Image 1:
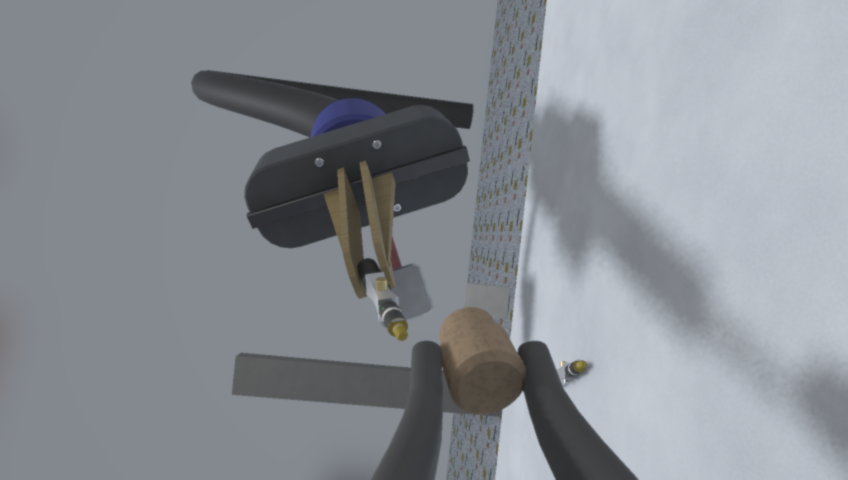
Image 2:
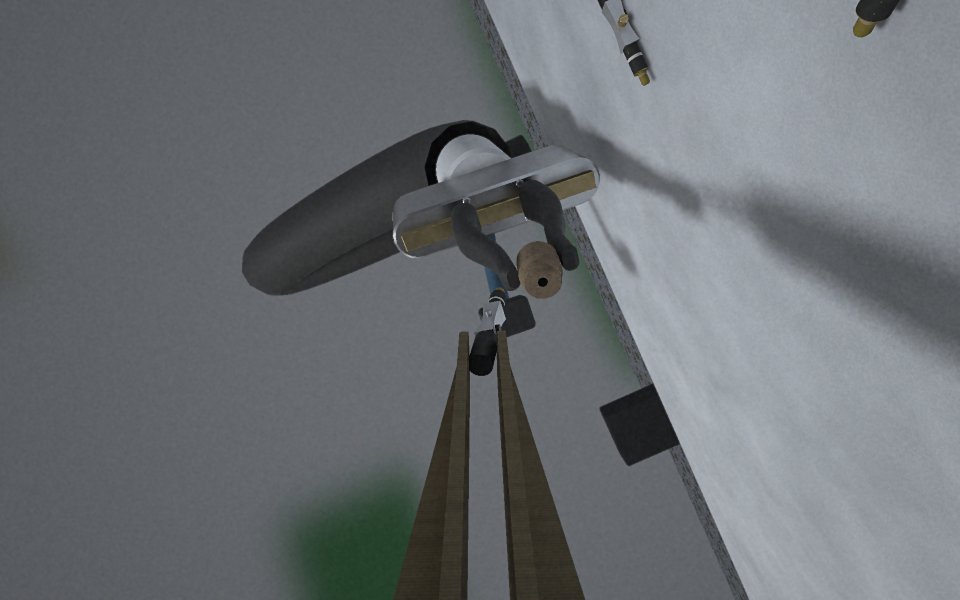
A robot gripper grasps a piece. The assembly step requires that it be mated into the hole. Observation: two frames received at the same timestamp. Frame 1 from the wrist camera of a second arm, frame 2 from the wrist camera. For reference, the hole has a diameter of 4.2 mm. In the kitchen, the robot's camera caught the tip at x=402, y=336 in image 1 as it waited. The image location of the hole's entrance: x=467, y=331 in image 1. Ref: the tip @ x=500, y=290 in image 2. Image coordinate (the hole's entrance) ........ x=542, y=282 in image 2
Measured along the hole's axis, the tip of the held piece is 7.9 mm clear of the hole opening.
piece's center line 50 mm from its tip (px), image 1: x=368, y=270
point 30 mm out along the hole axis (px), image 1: x=446, y=281
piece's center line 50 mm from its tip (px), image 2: x=481, y=360
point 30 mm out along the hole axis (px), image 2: x=552, y=317
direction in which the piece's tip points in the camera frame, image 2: [0.14, -0.47, 0.87]
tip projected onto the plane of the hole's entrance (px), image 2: x=499, y=281
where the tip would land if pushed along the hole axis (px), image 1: x=406, y=352
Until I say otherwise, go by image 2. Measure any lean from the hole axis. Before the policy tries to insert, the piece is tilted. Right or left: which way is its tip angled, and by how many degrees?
Right, 9.2 degrees
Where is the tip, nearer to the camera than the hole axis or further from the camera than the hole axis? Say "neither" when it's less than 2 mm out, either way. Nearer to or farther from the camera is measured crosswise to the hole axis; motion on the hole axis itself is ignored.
nearer
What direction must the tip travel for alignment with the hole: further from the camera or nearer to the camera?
further
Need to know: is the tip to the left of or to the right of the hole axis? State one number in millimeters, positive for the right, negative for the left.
-18.1
